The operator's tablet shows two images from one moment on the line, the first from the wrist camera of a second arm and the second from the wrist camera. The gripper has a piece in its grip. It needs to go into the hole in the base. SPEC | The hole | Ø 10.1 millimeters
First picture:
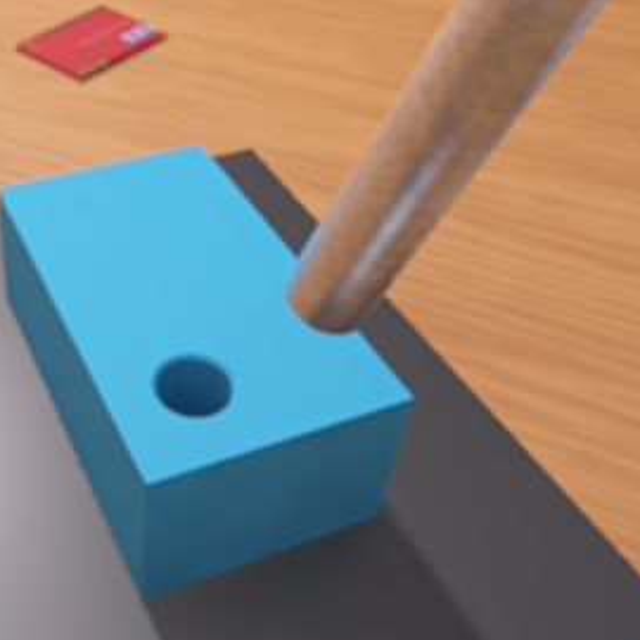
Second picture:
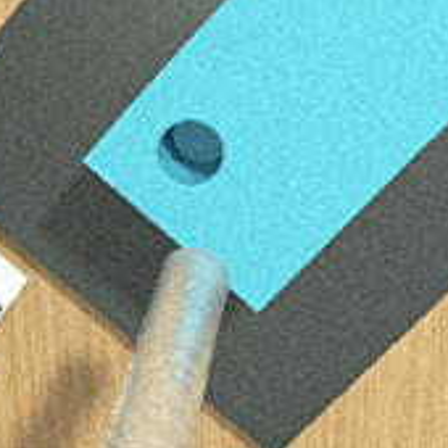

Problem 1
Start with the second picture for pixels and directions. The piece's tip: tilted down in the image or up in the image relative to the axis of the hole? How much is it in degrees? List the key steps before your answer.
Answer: Tip at [195, 276]
30 mm back along its center line: [155, 420]
If it were straight, that would be at [166, 357]
The difference has a component of 67.1 px down in the image
At about 8.0 px/mm, that's 67.1 / 8.0 = 8.4 mm
Its tail end leans asin(8.4 / 30) = 16° that way, so its tip points up in the image
Answer: up, 16 degrees

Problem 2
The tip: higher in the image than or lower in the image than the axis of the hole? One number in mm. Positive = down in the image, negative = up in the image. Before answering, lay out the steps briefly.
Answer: Tip at [195, 276], hole at [189, 154]
Gap along the axis ≈ 18.3 mm
Pushed straight in, it lands at [208, 240]
Its miss has a component of 86.5 px down in the image
Scale that way ≈ 6.32 px/mm
Offset = 86.5 / 6.32 = 13.7 mm
Answer: 13.7

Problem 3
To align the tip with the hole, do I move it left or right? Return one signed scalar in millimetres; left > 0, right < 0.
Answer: 2.3

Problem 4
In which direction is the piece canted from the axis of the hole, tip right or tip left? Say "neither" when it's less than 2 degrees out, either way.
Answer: right
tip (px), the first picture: [325, 299]
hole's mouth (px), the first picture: [194, 385]
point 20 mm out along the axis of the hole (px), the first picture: [204, 266]
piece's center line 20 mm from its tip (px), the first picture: [406, 179]
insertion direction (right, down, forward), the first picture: [0.01, 0.79, 0.62]
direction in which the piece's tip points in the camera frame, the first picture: [-0.22, 0.64, 0.74]
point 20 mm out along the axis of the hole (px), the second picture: [172, 183]
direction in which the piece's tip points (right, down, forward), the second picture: [0.05, -0.68, 0.73]
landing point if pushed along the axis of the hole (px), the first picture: [303, 407]
